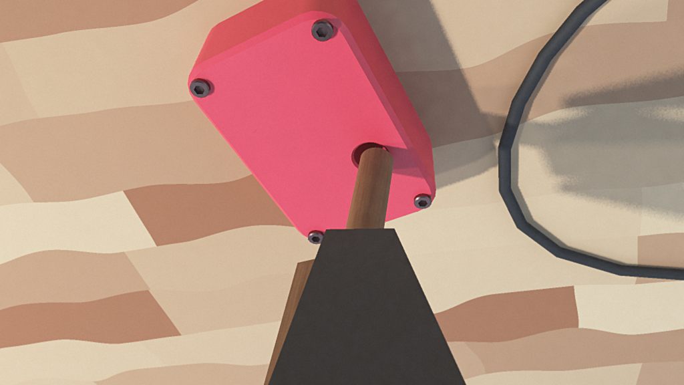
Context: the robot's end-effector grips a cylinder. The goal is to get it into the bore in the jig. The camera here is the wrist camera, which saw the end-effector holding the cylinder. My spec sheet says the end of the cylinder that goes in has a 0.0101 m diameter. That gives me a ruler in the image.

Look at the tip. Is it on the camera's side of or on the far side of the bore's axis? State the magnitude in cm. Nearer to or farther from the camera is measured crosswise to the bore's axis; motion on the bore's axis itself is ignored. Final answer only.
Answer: 0.0 cm
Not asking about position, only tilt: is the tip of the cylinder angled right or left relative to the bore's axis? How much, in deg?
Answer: Right, 6°
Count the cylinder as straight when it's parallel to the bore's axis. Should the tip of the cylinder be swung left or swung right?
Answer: It should be swung left.
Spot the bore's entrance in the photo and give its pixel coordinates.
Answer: [370, 157]
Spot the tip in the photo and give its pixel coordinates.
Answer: [377, 158]
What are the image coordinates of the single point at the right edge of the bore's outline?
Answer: [387, 157]
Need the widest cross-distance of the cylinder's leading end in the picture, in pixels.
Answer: 27 px
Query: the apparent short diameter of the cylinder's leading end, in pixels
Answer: 21 px
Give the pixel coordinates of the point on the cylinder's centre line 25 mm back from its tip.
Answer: [366, 217]
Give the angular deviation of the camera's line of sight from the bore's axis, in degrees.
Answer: 38°
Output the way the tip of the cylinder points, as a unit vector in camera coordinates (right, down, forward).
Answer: [0.16, -0.67, 0.72]
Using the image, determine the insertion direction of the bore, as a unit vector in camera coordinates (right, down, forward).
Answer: [0.05, -0.66, 0.75]
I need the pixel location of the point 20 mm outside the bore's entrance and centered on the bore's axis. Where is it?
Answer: [369, 202]
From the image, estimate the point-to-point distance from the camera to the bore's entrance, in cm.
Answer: 18.1 cm
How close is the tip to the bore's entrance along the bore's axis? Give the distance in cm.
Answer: 0.1 cm
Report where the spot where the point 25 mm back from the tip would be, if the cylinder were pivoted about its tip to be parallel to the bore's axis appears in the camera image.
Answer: [376, 216]
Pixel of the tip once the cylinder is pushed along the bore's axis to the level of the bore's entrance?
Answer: [377, 157]
